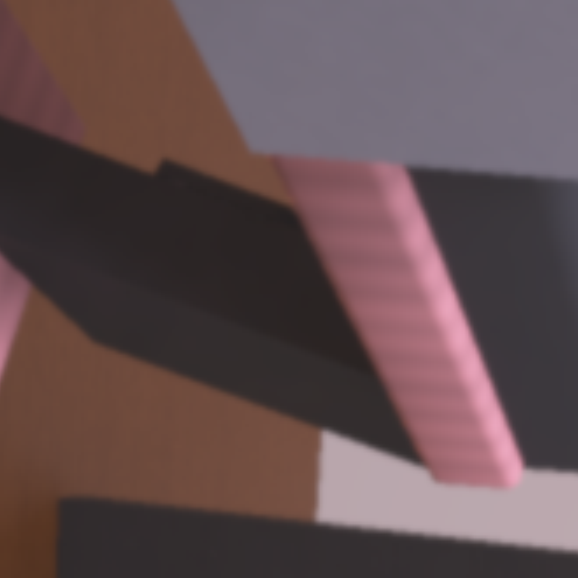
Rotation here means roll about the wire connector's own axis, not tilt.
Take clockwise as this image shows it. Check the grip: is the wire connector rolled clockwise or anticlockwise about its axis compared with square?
Clockwise
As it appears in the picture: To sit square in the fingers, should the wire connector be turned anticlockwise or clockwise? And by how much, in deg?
Anticlockwise, 16°
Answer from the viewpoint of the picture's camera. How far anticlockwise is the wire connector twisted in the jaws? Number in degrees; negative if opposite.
-16
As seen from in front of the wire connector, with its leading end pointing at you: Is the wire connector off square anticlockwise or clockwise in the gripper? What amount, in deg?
Anticlockwise, 16°
